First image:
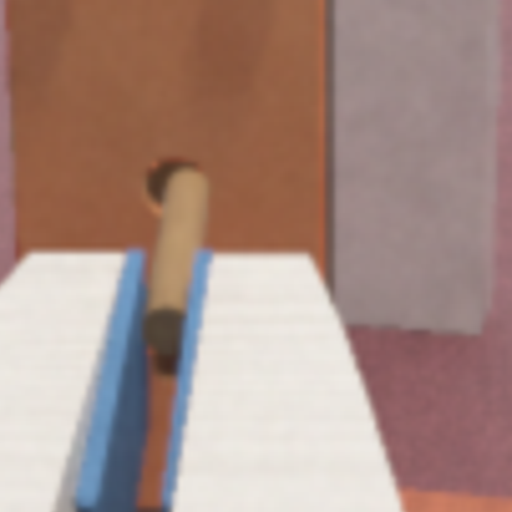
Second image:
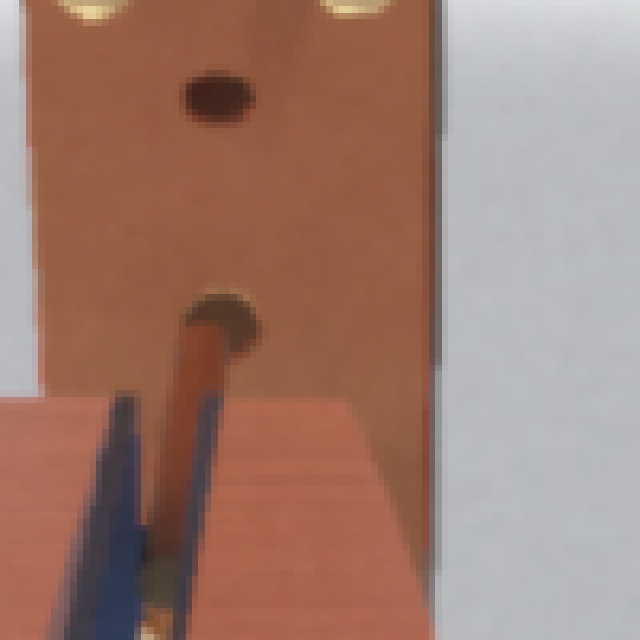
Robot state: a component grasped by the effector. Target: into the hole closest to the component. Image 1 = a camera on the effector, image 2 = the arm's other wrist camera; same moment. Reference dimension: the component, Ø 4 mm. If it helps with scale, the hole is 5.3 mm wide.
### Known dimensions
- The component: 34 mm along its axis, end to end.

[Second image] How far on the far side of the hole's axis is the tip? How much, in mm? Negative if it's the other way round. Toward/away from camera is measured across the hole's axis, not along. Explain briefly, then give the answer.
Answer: The second image: tip at [203, 347], hole at [222, 327]
The first image: tip at [188, 190], hole at [175, 188]
Let g be the gap along the axis, d the offset away from the second image's camera, and s the offset to the right in the second image
s ≈ -1.3 mm
In the second image it looks 1.6 mm out along the axis: 0.44 g + 0.9 d + 0.01 s = 1.6
In the first image it looks 0.0 mm out along the axis: 0.33 g - 0.94 d + 0.08 s = 0.0
Solving: g = 2.3 mm, d = 0.7 mm
Answer: 0.7
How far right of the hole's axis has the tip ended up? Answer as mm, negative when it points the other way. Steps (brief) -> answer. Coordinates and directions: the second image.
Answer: Tip at [203, 347], hole at [222, 327]
Gap along the axis ≈ 2.3 mm
Pushed straight in, it lands at [204, 334]
Its miss has a component of 17.4 px left
Scale that way ≈ 13.51 px/mm
Offset = 17.4 / 13.51 = 1.3 mm
Answer: -1.3
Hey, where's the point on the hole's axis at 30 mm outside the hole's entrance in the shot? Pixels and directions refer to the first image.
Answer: [150, 308]
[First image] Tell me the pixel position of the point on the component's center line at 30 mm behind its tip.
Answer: [169, 313]
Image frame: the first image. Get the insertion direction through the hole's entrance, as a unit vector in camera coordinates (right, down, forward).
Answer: [0.00, -0.25, 0.97]
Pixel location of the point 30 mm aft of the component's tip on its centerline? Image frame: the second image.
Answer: [172, 555]
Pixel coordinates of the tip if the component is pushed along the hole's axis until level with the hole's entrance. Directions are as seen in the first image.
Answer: [189, 182]
